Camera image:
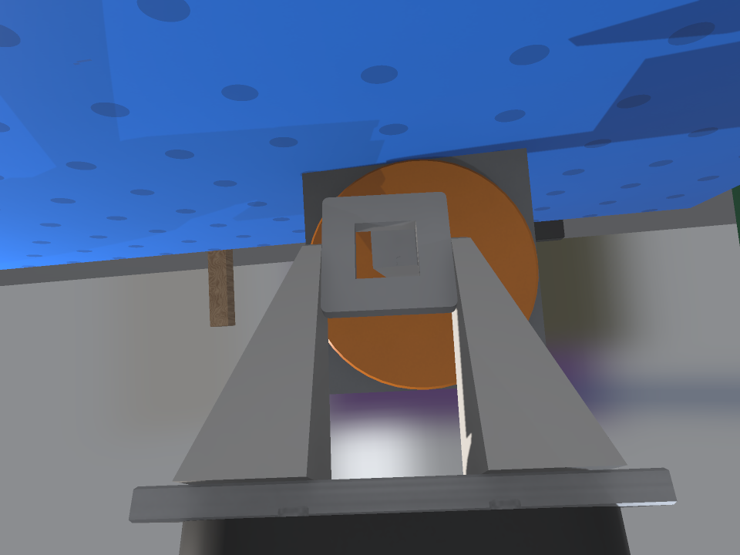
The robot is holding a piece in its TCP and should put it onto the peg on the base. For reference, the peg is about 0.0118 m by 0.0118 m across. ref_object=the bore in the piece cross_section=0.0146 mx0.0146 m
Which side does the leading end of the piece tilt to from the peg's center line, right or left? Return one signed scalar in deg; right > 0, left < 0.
-6
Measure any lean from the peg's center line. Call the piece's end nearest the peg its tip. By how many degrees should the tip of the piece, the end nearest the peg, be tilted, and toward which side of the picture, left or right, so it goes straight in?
6° to the right
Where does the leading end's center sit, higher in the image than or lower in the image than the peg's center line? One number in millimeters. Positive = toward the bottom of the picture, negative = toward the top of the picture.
5
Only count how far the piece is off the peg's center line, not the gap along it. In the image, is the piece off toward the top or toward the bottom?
Bottom
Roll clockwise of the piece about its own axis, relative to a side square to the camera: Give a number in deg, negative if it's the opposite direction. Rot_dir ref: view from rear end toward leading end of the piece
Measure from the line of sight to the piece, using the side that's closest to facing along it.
0
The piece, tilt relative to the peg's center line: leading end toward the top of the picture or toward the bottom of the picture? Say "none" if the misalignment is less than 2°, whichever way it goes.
Down
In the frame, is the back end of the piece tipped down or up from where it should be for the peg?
up
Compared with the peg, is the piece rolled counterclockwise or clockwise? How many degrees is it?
0°
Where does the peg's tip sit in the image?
x=393, y=244
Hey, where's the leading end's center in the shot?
x=386, y=257
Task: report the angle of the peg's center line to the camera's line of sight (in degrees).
11°
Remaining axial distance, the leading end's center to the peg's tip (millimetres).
Unclear when looking along the axis: about 10 to 25 mm. A side view would help.
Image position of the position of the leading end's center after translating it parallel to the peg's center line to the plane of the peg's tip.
x=393, y=263
